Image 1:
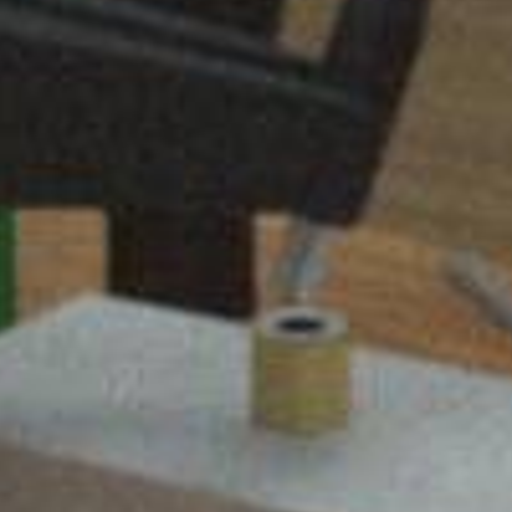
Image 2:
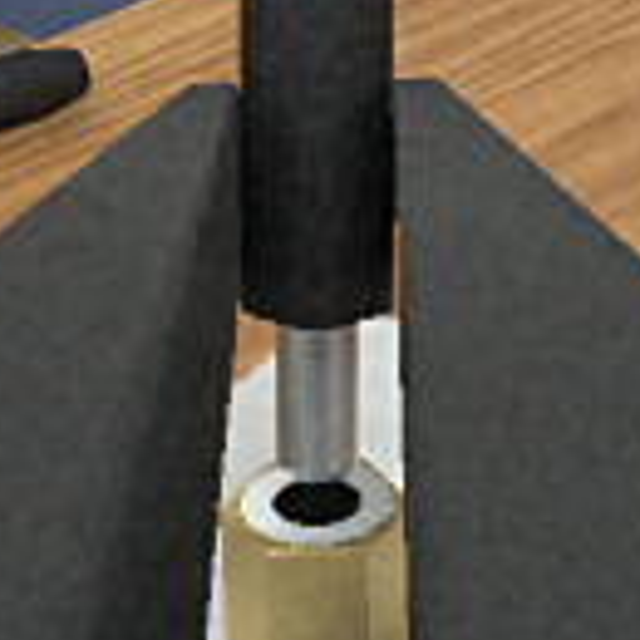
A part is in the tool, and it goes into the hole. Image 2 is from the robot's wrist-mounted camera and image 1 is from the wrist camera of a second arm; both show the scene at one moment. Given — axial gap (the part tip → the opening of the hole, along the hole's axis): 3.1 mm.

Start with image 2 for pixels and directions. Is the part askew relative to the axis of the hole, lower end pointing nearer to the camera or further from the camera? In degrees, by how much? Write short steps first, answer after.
If it were straight, the part would be seen about 58° from end-on
It's seen about 75° from end-on
Its top leans 75 - 58 = 17° further from the camera, so its lower end points nearer to the camera
Answer: Nearer, 17 deg
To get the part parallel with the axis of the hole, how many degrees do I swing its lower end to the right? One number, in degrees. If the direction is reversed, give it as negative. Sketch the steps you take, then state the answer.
Lower end at (318, 474)
30 mm back along its center line: (315, 15)
If it were straight, that would be at (302, 53)
The difference has a component of 15.2 px to the right
At about 16.04 px/mm, that's 15.2 / 16.04 = 0.9 mm
Its top leans asin(0.9 / 30) = 2° that way, so its lower end points to the left
Answer: 2
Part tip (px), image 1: (287, 299)
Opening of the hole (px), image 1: (300, 324)
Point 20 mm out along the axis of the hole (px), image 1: (302, 153)
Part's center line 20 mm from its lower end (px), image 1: (343, 135)
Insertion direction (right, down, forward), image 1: [0.00, 0.95, 0.31]
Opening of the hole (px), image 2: (317, 501)
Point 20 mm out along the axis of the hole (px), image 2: (307, 233)
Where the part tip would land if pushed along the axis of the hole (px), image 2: (319, 514)
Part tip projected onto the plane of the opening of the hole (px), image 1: (287, 325)
